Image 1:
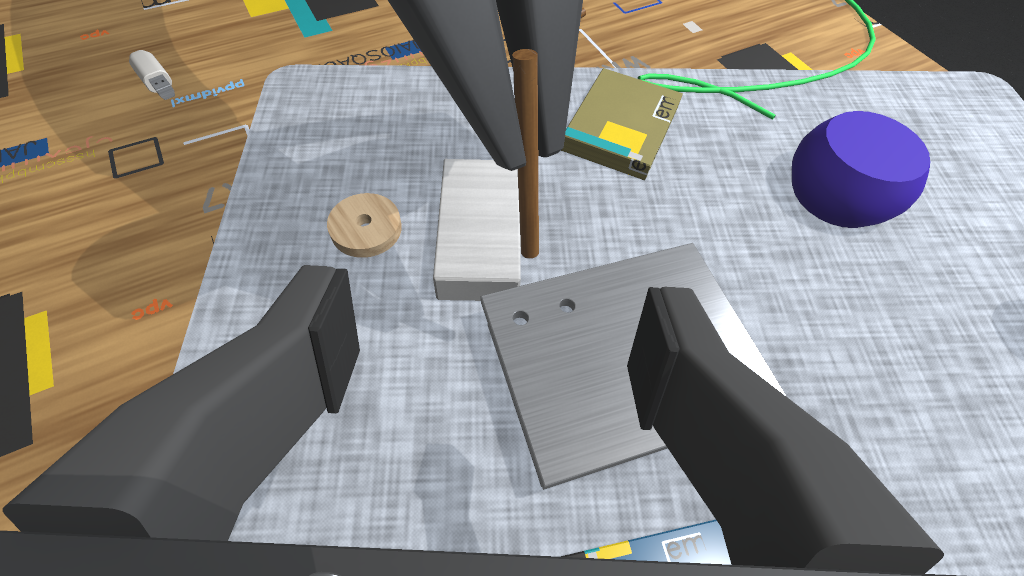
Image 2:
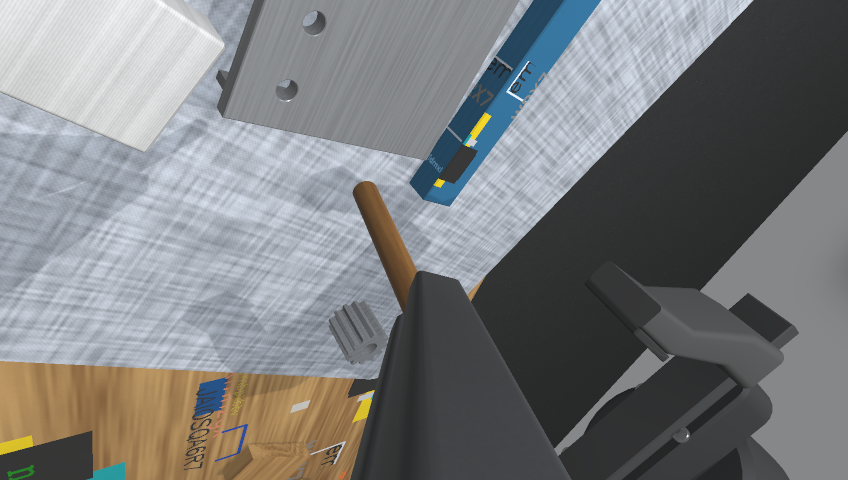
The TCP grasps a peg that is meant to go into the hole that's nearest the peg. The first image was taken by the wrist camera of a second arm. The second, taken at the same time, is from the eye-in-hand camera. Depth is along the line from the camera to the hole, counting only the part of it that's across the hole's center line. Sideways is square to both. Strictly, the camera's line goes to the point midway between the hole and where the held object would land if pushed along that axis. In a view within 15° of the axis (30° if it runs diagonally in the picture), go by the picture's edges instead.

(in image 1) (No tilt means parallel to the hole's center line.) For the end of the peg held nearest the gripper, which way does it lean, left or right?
left
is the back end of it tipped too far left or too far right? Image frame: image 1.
left
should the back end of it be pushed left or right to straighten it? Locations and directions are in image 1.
right
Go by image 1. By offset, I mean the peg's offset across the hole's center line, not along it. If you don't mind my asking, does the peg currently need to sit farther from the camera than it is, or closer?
farther
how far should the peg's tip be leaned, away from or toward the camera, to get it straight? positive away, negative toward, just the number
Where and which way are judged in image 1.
+10°
